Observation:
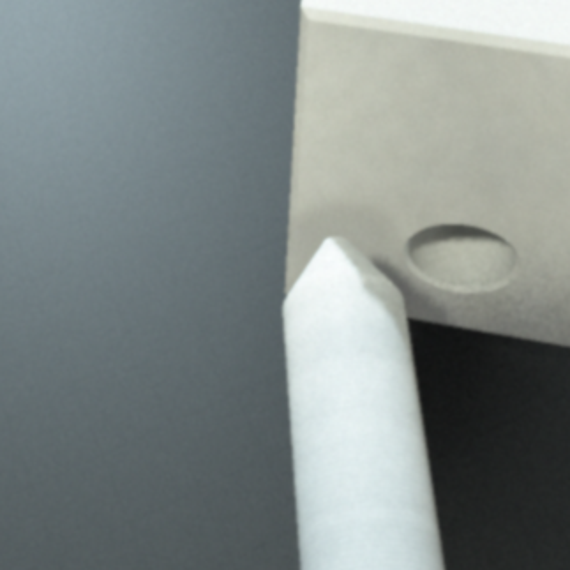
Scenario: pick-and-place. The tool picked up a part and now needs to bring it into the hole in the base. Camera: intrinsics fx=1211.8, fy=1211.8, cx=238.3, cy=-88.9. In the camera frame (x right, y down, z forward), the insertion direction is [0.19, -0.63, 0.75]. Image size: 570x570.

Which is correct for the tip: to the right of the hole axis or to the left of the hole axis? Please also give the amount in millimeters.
11.3 mm left
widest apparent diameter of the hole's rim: 108 px
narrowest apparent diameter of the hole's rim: 62 px
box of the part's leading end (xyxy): [323, 236, 348, 251]
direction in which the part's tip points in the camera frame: [-0.03, -0.66, 0.75]
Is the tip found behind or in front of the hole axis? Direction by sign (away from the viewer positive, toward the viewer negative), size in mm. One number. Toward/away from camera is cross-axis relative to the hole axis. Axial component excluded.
-10.9
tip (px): [336, 244]
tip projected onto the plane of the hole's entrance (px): [347, 170]
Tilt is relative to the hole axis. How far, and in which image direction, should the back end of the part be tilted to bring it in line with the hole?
13° to the left
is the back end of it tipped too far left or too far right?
right
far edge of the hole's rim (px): [456, 289]
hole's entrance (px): [461, 259]
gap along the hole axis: 8.0 mm
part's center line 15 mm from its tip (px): [354, 412]
